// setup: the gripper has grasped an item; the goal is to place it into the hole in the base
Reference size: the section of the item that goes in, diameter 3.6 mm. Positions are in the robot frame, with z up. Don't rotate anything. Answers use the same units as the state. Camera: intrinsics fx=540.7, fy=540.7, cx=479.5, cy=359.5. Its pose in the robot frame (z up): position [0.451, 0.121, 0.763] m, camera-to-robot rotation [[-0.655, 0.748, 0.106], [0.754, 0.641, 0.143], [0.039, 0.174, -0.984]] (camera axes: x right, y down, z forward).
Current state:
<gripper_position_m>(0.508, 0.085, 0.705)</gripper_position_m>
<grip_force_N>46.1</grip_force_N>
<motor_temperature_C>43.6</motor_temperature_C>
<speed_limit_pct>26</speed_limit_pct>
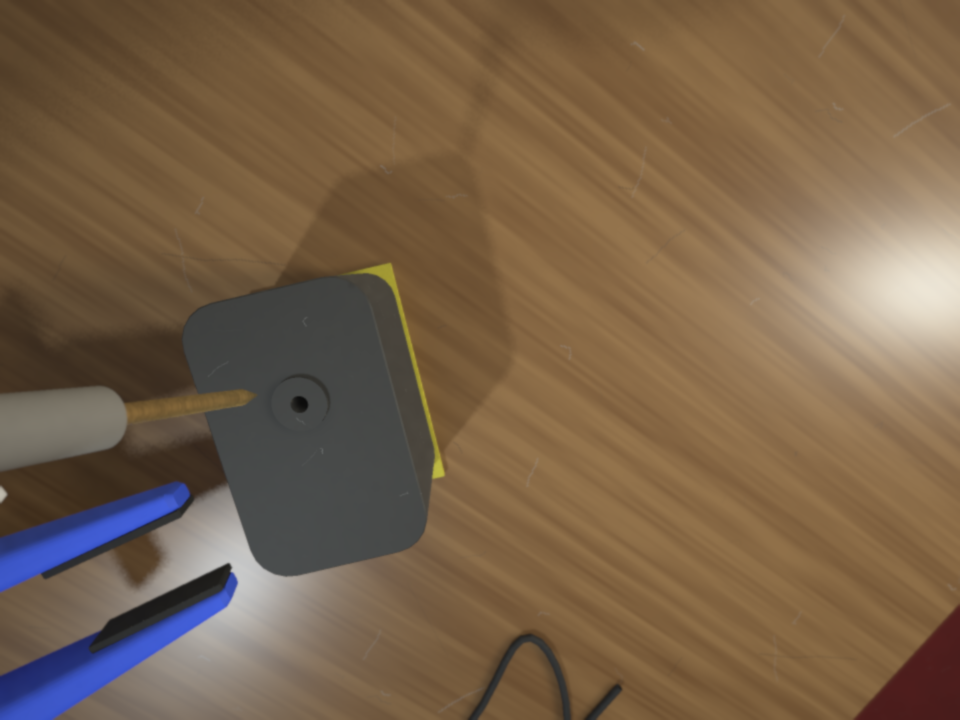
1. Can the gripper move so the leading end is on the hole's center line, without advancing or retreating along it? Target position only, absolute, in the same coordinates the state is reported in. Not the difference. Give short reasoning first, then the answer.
Now at (0.508, 0.085, 0.705)
Move by (0.007, 0.007, 0.000)
x: 0.508 + 0.007 = 0.515
y: 0.085 + 0.007 = 0.092
z: 0.705 + 0.000 = 0.705
=> (0.515, 0.092, 0.705)
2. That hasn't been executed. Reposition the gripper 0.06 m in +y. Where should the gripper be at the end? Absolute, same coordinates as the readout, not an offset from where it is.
(0.508, 0.145, 0.705)
